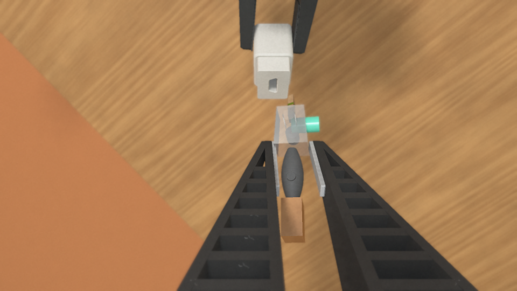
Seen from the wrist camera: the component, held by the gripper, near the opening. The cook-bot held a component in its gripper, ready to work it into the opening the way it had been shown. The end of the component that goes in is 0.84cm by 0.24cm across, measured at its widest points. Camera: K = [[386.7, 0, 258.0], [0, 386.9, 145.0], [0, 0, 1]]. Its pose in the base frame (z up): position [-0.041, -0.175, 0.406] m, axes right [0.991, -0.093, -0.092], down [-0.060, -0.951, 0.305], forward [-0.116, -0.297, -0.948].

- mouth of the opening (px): (273, 85)
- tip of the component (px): (291, 99)
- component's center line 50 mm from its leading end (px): (293, 220)
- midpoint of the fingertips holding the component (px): (292, 145)
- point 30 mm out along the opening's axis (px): (274, 151)
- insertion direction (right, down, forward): [0.00, -0.89, 0.46]
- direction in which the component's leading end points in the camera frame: [0.02, -0.91, 0.42]
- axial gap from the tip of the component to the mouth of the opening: 5.4 mm
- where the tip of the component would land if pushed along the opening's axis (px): (290, 88)
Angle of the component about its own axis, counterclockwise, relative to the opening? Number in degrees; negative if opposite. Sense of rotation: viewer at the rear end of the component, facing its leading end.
10.1
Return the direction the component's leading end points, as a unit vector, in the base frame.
[0.03, 0.74, -0.68]
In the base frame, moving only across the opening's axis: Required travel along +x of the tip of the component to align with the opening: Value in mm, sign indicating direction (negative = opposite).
-7.1
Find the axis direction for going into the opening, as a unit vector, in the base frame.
[0.00, 0.71, -0.71]
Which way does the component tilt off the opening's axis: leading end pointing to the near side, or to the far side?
near side
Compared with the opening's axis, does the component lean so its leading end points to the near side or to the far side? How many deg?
near side, 2.7°
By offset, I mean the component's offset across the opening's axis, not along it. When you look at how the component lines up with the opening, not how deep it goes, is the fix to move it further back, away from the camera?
No
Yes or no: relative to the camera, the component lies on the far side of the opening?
Yes
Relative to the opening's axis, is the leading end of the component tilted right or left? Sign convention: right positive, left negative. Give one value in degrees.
1.5
